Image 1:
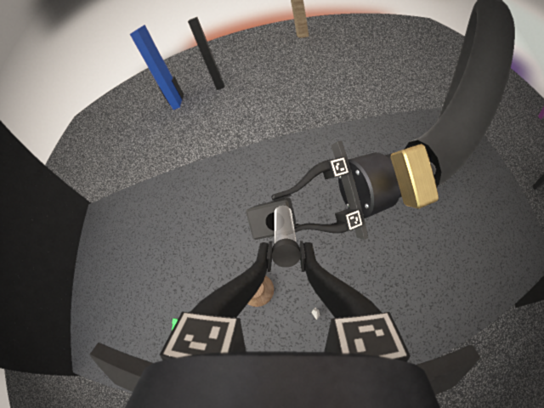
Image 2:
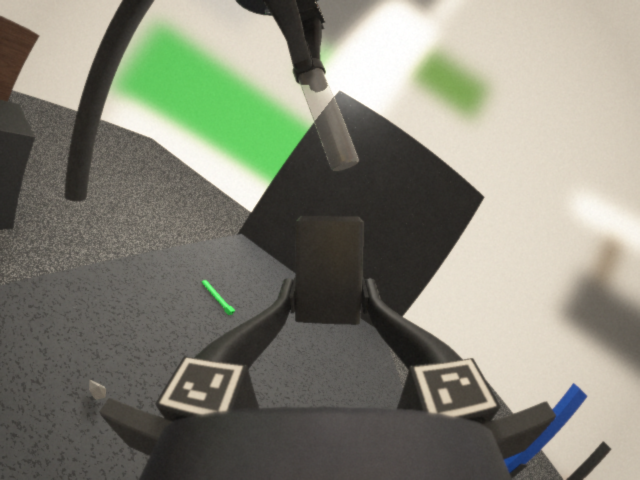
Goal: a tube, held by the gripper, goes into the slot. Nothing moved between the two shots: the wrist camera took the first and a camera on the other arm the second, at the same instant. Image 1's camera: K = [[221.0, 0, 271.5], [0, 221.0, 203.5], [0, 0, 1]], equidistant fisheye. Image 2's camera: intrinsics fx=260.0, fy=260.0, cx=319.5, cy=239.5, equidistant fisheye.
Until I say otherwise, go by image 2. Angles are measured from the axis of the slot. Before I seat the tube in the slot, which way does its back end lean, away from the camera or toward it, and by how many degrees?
Toward the camera, by 2 degrees.
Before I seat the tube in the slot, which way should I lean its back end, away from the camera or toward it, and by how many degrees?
Away from the camera, by 2 degrees.
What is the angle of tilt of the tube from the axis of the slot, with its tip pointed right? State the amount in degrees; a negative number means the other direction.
19
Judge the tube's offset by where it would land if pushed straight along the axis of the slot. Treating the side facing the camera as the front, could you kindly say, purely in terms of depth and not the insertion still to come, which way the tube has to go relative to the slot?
Toward the back
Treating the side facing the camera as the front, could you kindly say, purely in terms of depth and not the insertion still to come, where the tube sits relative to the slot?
In front of it
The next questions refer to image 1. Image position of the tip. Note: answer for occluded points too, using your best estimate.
[283, 212]
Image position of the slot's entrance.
[274, 221]
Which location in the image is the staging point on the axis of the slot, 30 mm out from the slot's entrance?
[269, 228]
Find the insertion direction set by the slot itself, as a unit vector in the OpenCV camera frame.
[0.14, -0.08, 0.99]
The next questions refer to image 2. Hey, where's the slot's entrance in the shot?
[327, 218]
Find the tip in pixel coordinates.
[345, 166]
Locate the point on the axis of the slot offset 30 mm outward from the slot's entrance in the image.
[328, 152]
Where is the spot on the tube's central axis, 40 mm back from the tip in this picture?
[315, 86]
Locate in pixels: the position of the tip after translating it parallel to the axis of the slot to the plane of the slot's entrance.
[345, 216]
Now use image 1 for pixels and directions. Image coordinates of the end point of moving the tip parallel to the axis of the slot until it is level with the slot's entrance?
[285, 209]
